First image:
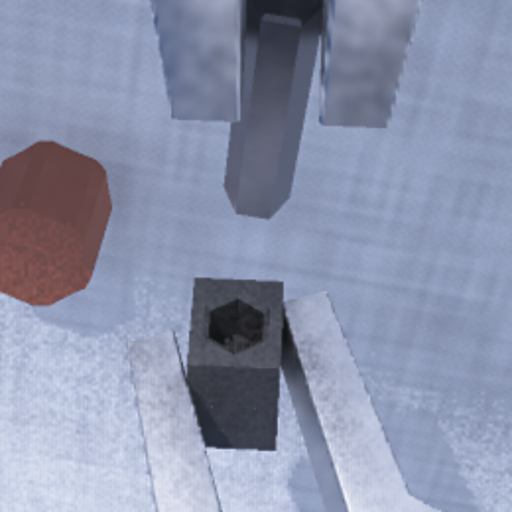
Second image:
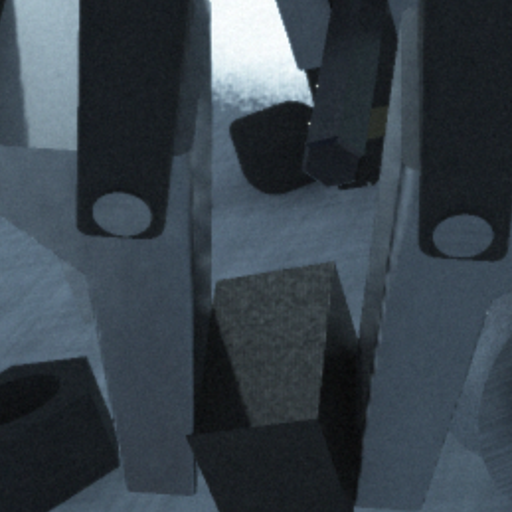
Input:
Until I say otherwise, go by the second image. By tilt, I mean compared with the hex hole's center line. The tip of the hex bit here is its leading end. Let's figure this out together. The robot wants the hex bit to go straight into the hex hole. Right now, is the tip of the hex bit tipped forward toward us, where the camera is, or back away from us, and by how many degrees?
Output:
Back away from us, 7 degrees.
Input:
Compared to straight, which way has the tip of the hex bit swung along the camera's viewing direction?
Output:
Away from the camera
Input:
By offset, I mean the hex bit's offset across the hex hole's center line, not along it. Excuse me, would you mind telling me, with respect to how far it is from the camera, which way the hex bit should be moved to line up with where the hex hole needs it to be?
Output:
Farther from the camera
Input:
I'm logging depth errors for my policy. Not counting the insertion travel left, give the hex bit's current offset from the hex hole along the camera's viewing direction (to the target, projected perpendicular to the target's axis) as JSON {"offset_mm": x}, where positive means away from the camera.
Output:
{"offset_mm": -0.9}
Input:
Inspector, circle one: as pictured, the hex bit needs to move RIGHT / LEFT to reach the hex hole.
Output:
Left
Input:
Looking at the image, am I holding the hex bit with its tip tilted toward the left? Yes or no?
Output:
Yes
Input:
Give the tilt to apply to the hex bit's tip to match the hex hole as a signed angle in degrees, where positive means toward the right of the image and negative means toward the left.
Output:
+2°
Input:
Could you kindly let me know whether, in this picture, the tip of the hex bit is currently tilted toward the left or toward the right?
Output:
The tip is tilted toward the left.
